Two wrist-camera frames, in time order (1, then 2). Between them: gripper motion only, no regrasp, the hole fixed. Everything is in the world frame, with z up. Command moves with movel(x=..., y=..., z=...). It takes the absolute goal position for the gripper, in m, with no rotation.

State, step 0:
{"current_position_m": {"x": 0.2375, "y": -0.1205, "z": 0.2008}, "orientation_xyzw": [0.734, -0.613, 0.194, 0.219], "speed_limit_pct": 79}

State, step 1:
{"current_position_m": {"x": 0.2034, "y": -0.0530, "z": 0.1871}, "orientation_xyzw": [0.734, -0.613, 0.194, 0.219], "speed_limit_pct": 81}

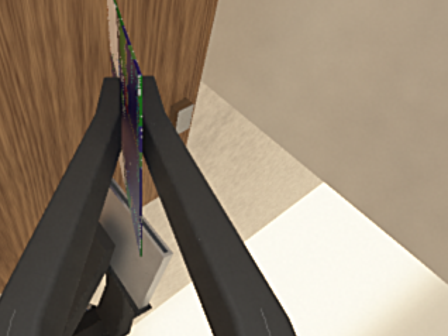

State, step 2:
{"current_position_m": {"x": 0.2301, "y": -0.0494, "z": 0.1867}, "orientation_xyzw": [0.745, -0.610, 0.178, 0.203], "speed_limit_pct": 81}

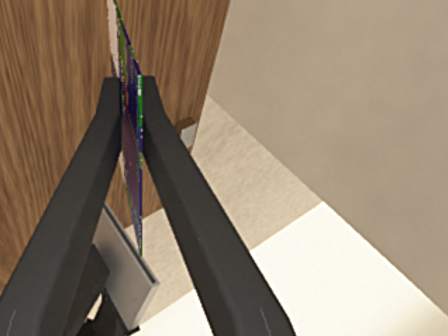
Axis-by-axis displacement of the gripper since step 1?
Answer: {"x": 0.0267, "y": 0.0036, "z": -0.0004}
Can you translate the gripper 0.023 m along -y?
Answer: movel(x=0.2301, y=-0.0724, z=0.1867)
